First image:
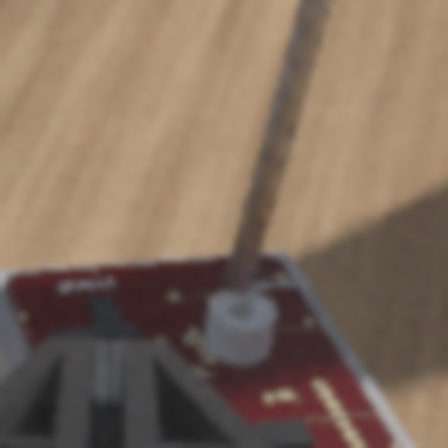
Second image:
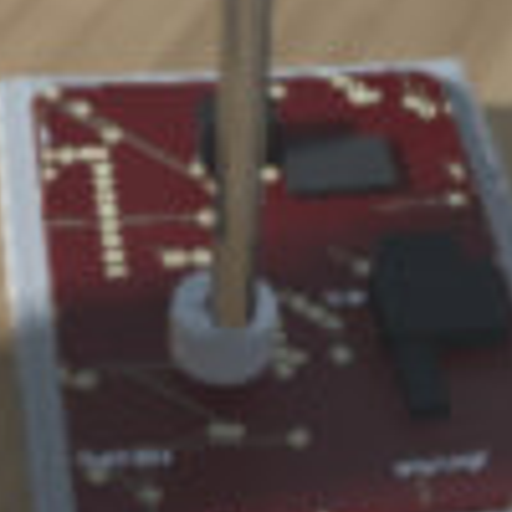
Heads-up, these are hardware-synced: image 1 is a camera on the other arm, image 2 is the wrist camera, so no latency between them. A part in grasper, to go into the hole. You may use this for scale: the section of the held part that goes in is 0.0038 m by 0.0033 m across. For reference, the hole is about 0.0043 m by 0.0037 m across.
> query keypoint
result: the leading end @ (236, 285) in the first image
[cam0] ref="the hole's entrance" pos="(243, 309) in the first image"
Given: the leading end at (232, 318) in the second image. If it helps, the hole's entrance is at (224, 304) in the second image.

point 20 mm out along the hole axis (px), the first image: (272, 176)
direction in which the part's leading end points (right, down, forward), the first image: [-0.19, 0.77, 0.61]
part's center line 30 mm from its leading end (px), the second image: (245, 29)
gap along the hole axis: 1.5 mm
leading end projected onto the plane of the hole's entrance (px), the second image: (231, 330)
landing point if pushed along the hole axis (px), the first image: (234, 294)

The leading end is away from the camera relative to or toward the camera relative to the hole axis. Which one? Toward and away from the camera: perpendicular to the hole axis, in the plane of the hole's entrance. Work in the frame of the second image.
toward

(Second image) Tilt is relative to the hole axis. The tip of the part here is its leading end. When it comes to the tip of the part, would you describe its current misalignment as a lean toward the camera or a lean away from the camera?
Toward

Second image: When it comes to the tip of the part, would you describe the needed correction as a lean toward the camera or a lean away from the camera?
Away

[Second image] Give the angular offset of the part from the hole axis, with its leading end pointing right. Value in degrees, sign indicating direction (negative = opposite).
1

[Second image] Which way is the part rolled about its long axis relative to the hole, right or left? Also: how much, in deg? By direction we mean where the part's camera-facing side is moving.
Unclear from this view: somewhere between 35° left and 1° right. I'd look again from closer, or from another side.

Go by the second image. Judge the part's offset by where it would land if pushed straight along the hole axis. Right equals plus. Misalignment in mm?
0.7 mm

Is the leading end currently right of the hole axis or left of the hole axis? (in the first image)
left

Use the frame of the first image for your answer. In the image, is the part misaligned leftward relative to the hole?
Yes
